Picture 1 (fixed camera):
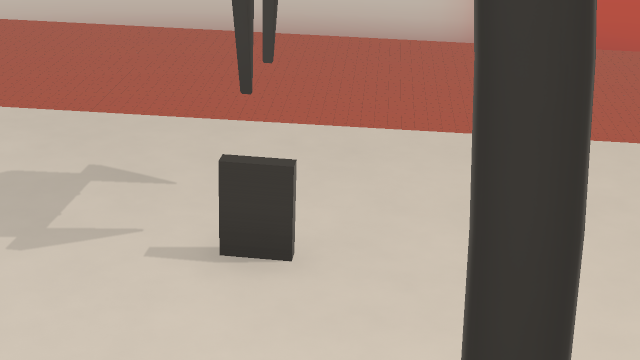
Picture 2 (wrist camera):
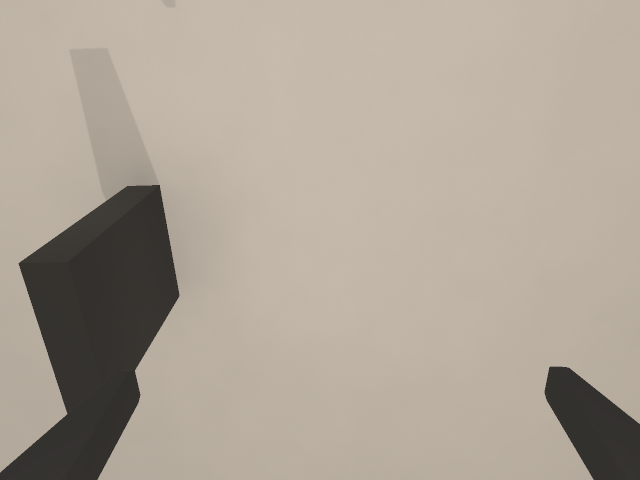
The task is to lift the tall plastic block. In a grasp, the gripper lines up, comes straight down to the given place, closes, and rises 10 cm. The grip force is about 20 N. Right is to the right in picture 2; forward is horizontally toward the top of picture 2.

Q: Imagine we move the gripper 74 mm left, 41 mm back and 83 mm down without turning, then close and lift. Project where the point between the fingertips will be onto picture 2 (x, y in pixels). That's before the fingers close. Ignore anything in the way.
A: (150, 321)

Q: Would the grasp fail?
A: No.

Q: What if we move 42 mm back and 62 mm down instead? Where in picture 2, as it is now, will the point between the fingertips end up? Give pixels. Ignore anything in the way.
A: (335, 358)

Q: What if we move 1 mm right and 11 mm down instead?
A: (344, 347)
